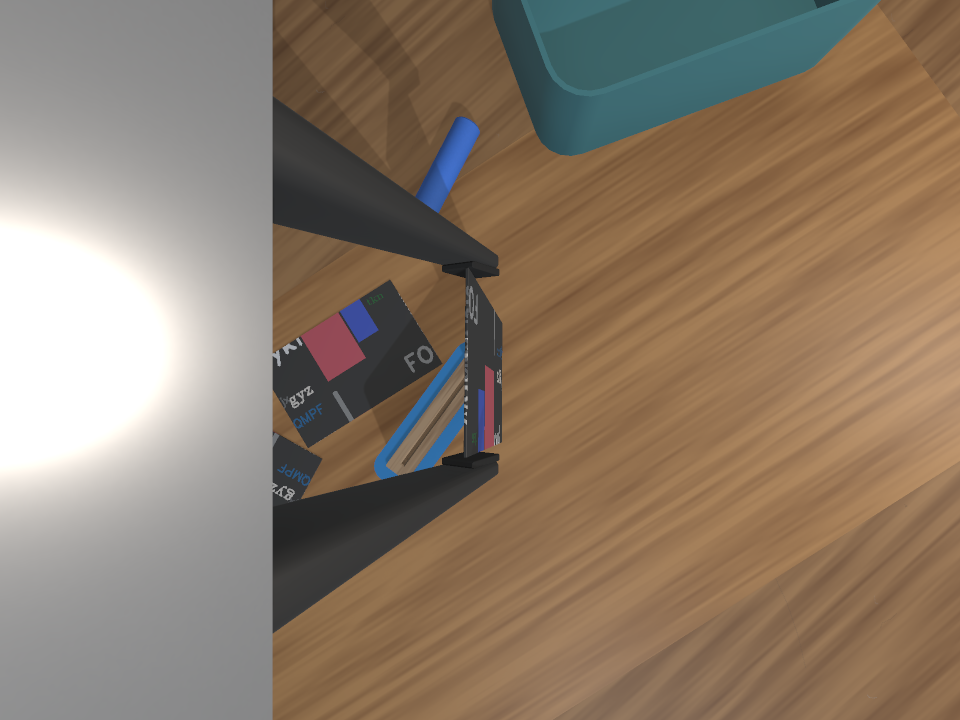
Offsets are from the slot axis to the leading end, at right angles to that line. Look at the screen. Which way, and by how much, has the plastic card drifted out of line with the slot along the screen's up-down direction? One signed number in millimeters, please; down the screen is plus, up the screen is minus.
-15.7 mm
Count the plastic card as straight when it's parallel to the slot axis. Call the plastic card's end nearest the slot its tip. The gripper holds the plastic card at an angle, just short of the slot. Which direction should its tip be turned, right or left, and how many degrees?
Left, 7.0 degrees
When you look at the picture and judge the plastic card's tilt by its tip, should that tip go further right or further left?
The tip should go further left.
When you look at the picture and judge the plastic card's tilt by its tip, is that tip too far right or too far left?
The tip is too far right.
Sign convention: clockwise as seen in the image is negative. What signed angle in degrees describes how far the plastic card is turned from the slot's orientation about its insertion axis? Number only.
36.2
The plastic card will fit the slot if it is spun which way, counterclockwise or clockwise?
clockwise
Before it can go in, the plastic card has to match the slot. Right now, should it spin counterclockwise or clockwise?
clockwise
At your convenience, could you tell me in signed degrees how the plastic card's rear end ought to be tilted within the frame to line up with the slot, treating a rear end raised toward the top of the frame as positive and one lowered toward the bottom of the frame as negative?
-4.1°
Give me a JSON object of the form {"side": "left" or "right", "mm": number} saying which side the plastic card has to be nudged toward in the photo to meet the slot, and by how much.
{"side": "left", "mm": 29.1}
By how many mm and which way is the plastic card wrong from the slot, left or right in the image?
29.1 mm right
